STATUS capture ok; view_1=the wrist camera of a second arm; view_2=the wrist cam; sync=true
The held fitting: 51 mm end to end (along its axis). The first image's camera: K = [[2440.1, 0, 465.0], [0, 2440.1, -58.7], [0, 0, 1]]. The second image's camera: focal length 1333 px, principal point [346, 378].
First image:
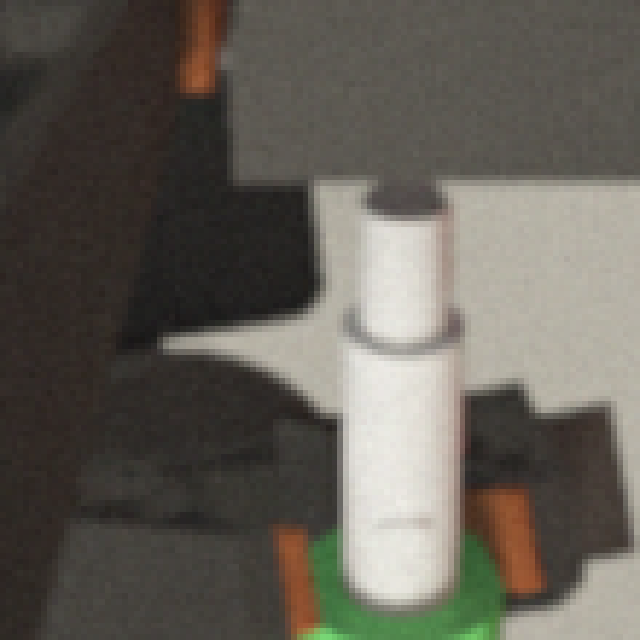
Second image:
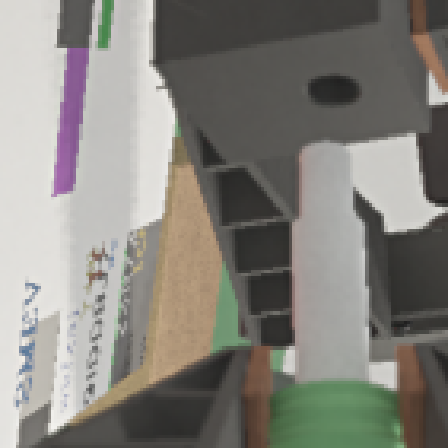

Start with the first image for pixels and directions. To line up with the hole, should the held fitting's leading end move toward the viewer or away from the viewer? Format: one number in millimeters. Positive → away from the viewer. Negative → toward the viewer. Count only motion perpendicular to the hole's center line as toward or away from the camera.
-1
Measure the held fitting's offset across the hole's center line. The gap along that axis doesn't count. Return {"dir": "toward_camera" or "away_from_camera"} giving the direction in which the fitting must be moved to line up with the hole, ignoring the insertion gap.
{"dir": "toward_camera"}
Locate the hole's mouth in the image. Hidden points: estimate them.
[391, 86]
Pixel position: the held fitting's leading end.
[405, 200]
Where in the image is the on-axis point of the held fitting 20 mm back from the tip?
[402, 420]
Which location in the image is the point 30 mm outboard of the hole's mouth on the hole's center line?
[396, 424]
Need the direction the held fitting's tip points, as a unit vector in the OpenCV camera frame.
[0.02, -0.92, -0.39]
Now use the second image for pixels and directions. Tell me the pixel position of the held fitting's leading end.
[325, 154]
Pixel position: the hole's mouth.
[333, 91]
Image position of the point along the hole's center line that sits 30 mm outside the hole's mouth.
[335, 288]
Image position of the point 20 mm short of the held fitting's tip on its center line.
[329, 289]
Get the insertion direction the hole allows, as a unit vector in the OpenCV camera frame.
[-0.02, -0.94, 0.34]
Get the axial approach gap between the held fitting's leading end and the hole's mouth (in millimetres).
10
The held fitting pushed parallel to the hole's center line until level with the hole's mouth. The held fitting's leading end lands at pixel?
[324, 87]
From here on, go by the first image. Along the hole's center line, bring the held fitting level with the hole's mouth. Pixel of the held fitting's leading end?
[404, 78]
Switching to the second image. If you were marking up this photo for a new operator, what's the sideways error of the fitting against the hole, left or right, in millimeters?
Left, 1 mm
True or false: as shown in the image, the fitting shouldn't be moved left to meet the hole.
True
